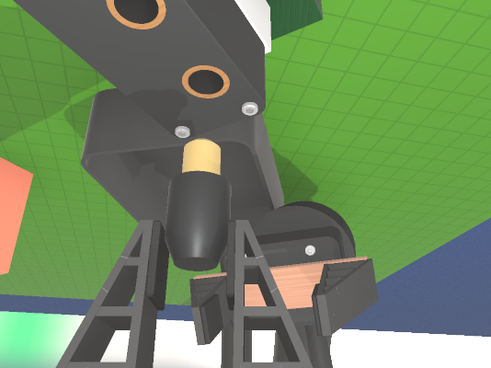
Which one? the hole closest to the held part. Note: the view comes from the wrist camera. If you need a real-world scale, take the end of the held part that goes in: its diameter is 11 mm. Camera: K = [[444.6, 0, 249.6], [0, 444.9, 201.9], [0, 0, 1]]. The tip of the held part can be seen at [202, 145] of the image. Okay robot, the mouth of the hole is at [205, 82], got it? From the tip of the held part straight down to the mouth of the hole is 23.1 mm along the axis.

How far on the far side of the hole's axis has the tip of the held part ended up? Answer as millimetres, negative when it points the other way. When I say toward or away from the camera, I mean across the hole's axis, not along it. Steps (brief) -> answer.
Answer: Leading end at [202, 145], hole at [205, 82]
Gap along the axis ≈ 23.1 mm
Pushed straight in, it lands at [206, 85]
Its miss has a component of 3.4 px away from the camera
Scale that way ≈ 2.13 px/mm
Offset = 3.4 / 2.13 = 1.6 mm
Answer: 1.6
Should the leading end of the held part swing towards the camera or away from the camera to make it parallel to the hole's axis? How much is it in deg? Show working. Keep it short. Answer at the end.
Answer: If it were straight, the held part would be seen about 56° from end-on
It's seen about 56° from end-on
Its back end leans 56 - 56 = 0°
Answer: 0 deg
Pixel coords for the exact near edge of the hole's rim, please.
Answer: [206, 69]
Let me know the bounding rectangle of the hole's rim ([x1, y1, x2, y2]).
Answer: [187, 69, 223, 94]
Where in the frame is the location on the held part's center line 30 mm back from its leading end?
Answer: [197, 238]
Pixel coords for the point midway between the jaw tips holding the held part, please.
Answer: [197, 231]
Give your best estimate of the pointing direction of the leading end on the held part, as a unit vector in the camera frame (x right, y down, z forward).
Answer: [0.00, -0.89, 0.45]
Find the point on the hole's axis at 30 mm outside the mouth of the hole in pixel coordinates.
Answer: [201, 162]
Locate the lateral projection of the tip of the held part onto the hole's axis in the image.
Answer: [202, 142]
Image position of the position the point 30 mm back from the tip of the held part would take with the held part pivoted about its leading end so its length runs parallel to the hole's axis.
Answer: [197, 238]
